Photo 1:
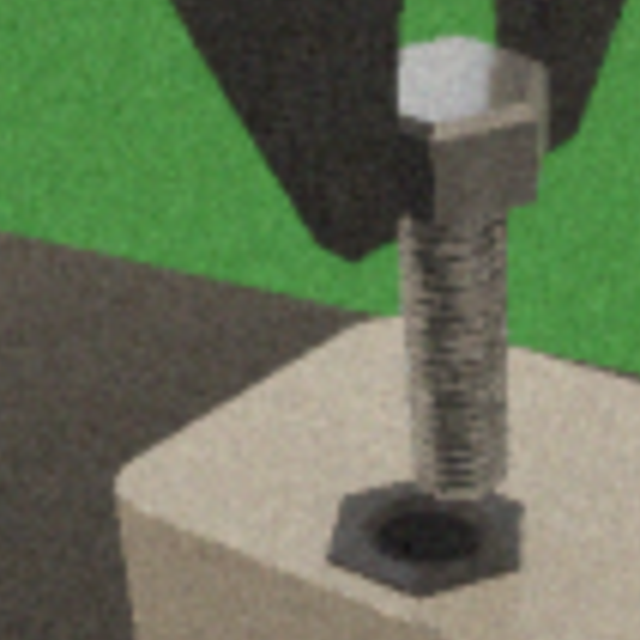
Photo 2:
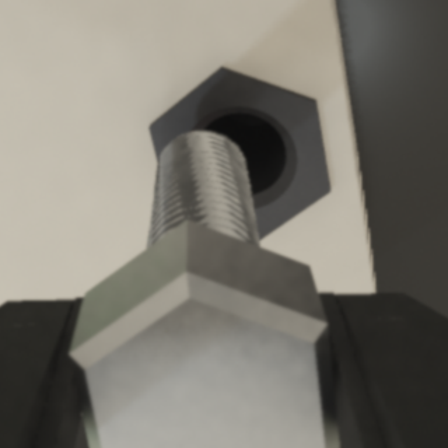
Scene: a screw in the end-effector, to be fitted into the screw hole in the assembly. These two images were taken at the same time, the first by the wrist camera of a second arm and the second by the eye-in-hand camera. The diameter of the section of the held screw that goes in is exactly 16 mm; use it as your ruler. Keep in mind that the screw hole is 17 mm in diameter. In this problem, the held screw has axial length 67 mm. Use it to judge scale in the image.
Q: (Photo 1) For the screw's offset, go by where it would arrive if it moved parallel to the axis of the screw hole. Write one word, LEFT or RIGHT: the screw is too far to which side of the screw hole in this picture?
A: RIGHT
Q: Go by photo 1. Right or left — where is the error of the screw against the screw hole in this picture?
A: Right
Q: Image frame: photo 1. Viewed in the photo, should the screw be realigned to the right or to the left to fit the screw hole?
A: Left
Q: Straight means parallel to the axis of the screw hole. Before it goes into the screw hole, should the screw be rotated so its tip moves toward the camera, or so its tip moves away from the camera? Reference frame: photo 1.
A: It should be rotated so its tip moves toward the camera.
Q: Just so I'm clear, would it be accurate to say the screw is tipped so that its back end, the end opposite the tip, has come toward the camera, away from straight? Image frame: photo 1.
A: Yes
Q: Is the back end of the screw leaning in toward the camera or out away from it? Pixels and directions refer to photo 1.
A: toward
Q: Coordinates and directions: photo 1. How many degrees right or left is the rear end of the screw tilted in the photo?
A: 2° left.
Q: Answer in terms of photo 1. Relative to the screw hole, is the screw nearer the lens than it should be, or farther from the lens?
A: Farther
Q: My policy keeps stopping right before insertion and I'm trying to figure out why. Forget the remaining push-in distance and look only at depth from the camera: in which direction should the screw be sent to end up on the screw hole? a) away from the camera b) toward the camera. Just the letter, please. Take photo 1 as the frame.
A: b
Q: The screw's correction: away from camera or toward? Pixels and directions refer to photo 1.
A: Toward the camera.
